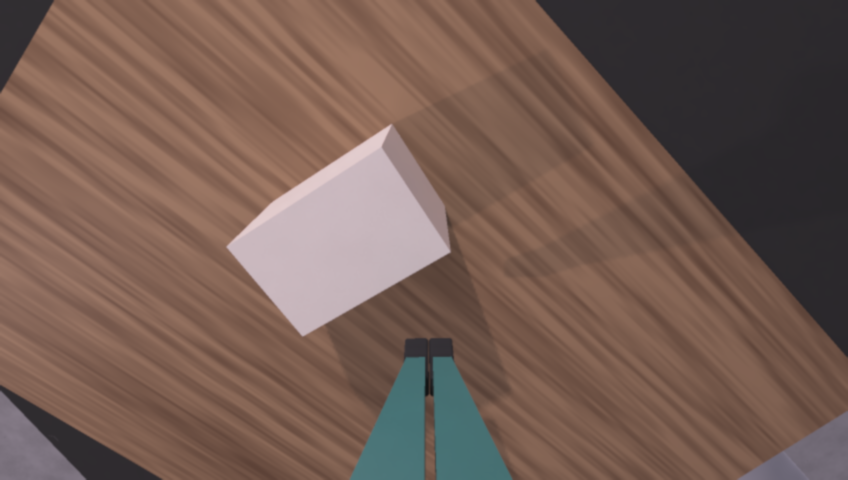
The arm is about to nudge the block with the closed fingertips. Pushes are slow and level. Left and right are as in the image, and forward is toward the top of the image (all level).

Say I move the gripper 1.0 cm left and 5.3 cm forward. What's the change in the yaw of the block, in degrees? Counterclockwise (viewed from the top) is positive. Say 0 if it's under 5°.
40

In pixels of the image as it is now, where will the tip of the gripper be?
(395, 198)

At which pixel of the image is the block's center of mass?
(350, 223)

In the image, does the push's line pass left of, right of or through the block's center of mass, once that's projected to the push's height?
Right of it

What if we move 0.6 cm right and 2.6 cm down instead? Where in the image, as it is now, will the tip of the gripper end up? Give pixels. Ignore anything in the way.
(442, 308)

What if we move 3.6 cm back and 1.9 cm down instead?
(428, 394)

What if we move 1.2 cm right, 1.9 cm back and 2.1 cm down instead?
(457, 356)

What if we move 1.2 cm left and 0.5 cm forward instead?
(392, 335)

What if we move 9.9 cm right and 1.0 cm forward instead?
(725, 323)

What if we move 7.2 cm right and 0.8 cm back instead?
(635, 367)

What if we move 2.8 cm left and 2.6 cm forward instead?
(340, 277)

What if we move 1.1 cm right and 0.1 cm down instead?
(459, 346)
